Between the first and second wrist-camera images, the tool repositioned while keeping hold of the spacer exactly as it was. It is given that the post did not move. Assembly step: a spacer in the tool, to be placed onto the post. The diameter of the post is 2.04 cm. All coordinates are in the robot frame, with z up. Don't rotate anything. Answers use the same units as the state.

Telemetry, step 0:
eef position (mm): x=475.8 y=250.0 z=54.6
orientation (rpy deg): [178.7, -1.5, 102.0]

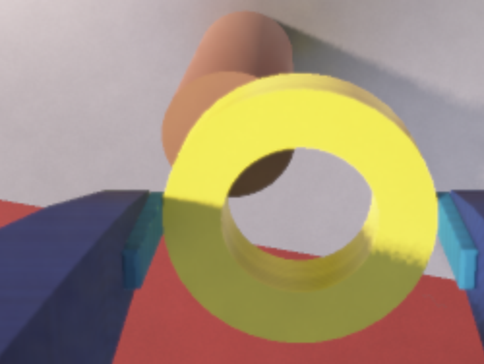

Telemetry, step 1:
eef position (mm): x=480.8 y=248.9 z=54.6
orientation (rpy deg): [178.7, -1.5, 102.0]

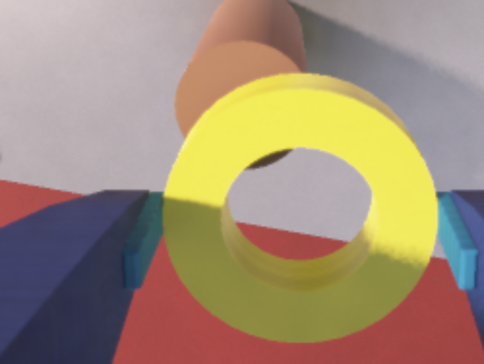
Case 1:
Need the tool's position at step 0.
x=475.8 y=250.0 z=54.6

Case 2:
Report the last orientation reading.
[178.7, -1.5, 102.0]

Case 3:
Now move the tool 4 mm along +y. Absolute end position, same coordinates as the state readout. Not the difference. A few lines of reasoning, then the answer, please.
Now at x=480.8 y=248.9 z=54.6
Move by x=0.0 y=4.0 z=0.0
x: 480.8 + 0.0 = 480.8
y: 248.9 + 4.0 = 252.9
z: 54.6 + 0.0 = 54.6
=> x=480.8 y=252.9 z=54.6
